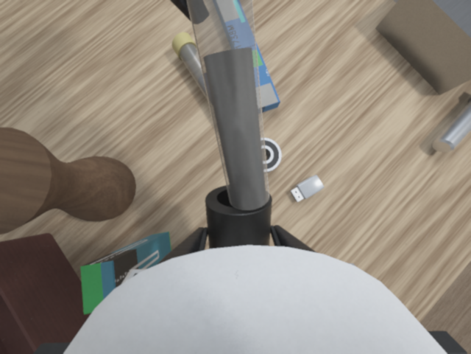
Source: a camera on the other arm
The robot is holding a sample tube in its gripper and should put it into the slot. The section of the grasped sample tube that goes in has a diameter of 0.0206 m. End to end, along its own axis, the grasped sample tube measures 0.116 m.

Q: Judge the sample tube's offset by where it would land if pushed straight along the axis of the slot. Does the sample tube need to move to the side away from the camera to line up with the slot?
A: Yes
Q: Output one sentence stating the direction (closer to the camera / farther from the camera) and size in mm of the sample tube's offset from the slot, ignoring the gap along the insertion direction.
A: The sample tube is 6.5 mm closer to the camera.
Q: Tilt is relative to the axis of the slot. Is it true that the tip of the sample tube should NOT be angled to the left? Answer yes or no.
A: no
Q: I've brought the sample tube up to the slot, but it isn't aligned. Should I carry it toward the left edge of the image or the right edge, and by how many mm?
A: The left edge, 5.9 mm
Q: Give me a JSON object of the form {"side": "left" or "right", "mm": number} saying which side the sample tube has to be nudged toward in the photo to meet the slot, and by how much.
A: {"side": "left", "mm": 5.9}
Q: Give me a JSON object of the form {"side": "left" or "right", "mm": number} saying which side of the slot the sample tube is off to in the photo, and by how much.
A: {"side": "right", "mm": 5.9}
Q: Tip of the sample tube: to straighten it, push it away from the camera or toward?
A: Toward
